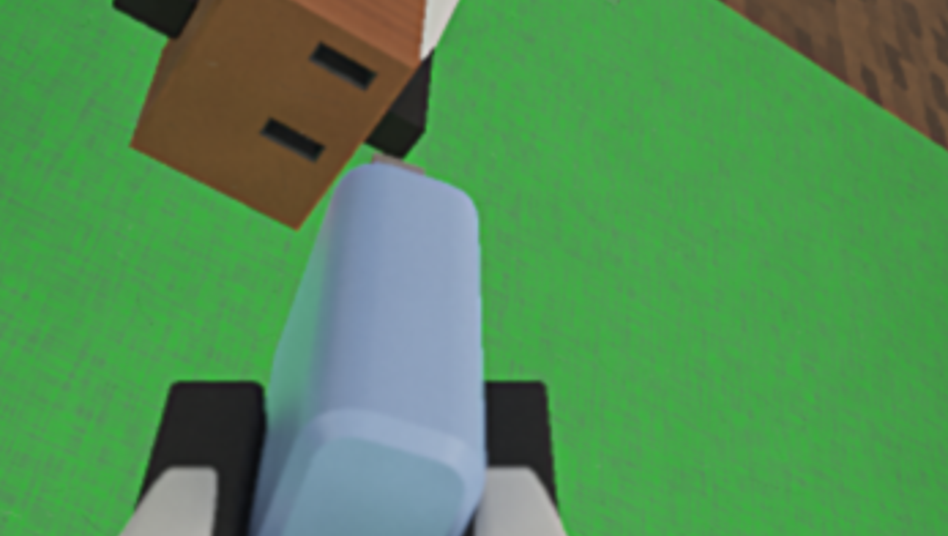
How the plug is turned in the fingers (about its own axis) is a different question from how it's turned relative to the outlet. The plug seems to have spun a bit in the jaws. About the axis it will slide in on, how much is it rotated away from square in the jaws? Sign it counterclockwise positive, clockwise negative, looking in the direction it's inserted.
-20°
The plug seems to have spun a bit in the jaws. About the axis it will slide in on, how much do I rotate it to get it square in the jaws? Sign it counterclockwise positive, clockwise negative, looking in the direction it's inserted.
20°
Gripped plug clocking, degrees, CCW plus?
-20°
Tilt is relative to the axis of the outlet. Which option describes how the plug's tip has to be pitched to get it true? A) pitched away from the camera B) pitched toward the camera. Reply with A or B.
B
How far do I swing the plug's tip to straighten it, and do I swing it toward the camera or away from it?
11°, toward the camera
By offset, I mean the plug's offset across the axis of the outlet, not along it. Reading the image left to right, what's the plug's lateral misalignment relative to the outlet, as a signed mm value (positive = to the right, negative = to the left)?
+9 mm
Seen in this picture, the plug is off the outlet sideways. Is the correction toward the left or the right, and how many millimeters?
Toward the left, 9 mm
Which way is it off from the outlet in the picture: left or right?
Right
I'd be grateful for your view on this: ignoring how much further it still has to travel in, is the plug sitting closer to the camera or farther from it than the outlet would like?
farther
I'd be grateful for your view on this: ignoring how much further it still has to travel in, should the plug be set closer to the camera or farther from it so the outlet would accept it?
closer
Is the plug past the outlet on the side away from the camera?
Yes
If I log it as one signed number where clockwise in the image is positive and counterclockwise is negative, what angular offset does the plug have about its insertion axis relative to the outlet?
-12°
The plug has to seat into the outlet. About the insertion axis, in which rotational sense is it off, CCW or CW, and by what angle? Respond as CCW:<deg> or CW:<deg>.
CCW:12
